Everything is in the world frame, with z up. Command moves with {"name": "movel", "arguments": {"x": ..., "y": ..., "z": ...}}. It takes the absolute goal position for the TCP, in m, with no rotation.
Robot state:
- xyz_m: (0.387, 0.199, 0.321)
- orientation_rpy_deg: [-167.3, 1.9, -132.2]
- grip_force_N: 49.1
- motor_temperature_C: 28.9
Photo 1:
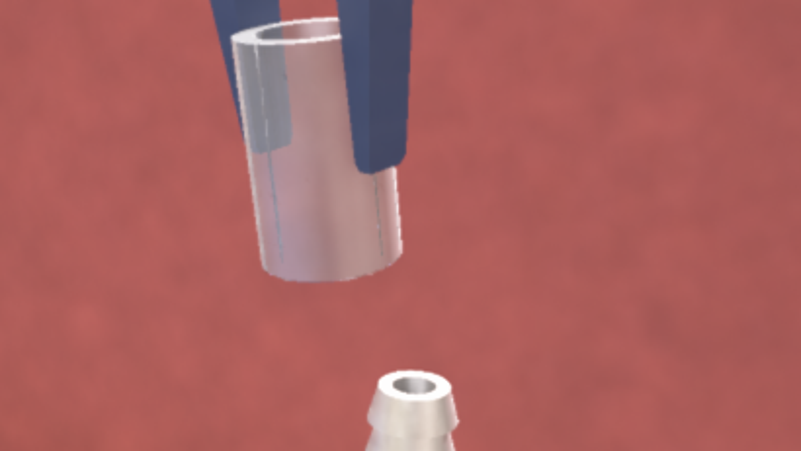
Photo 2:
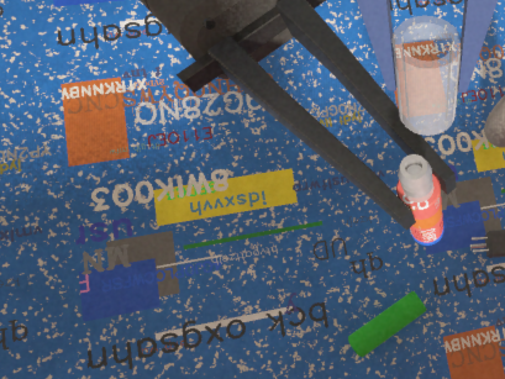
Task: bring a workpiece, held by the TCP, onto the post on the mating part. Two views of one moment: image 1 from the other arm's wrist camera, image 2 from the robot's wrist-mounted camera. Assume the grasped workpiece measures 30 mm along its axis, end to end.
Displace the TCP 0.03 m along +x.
{"name": "movel", "arguments": {"x": 0.417, "y": 0.199, "z": 0.321}}
